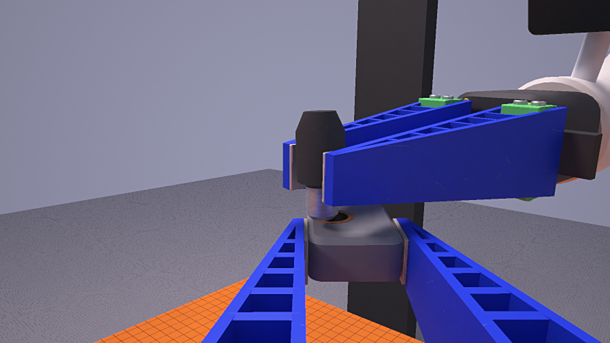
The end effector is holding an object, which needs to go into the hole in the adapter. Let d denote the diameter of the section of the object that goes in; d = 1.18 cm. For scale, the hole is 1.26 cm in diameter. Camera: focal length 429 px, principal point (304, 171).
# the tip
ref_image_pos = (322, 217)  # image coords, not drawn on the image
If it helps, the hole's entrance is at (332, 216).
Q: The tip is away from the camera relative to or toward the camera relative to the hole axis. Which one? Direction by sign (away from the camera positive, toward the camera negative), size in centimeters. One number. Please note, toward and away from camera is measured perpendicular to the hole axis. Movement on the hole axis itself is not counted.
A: -1.2
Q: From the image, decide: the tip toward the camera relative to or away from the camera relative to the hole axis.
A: Toward
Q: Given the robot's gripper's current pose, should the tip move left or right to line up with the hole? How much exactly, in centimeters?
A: Right, 0.4 cm
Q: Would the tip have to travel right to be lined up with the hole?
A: Yes
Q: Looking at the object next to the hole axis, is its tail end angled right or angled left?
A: Left
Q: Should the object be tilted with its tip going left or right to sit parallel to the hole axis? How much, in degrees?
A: Left, 2 degrees
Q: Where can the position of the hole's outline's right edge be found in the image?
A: (348, 216)
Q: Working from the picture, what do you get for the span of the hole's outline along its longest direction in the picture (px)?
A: 31 px
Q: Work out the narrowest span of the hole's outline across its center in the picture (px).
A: 10 px
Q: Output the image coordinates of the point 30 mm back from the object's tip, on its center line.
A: (320, 136)
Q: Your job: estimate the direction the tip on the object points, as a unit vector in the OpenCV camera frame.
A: [0.03, 0.98, 0.19]
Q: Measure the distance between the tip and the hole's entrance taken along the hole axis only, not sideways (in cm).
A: 0.4 cm
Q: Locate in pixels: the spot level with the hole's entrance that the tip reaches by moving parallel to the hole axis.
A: (322, 227)
